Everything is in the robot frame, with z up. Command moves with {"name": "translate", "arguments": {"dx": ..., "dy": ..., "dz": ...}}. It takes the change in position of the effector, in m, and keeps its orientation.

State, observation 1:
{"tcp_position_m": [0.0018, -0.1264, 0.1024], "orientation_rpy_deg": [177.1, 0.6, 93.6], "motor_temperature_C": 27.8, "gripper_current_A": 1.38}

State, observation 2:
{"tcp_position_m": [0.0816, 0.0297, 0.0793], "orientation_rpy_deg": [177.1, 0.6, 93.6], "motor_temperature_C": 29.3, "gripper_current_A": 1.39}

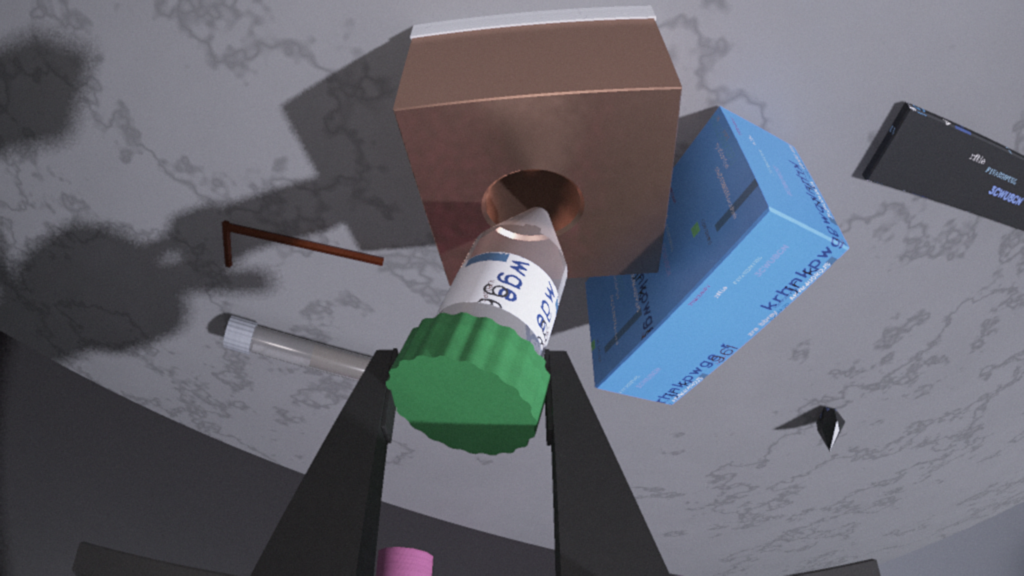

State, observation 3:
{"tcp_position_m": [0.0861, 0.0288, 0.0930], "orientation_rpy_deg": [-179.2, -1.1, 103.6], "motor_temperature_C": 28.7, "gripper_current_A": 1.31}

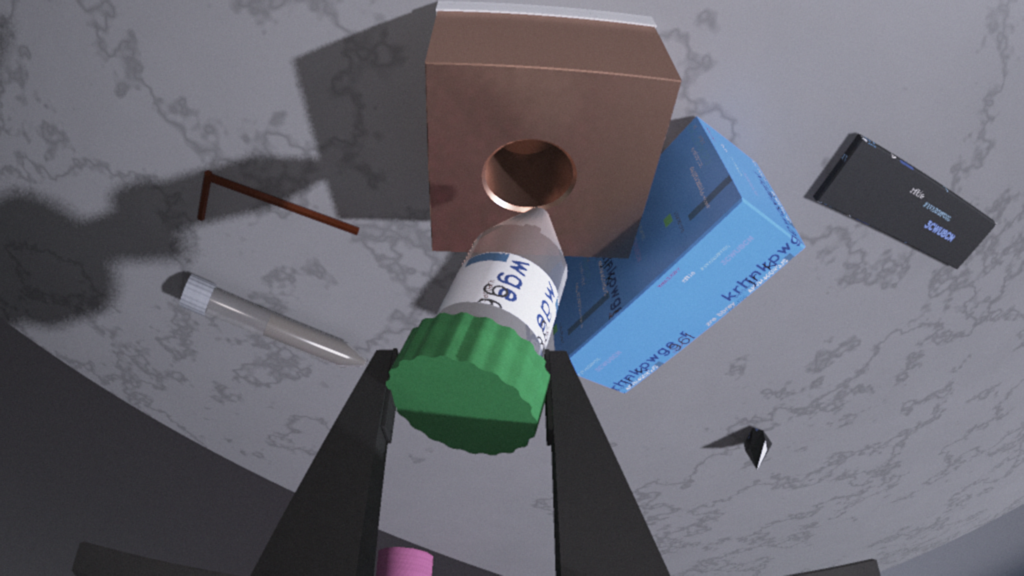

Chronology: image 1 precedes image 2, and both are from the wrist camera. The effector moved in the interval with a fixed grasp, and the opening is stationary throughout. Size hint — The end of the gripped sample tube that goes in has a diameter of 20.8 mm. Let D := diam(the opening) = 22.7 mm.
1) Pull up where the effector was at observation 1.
[0.0018, -0.1264, 0.1024]

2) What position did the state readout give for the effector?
[0.0861, 0.0288, 0.0930]
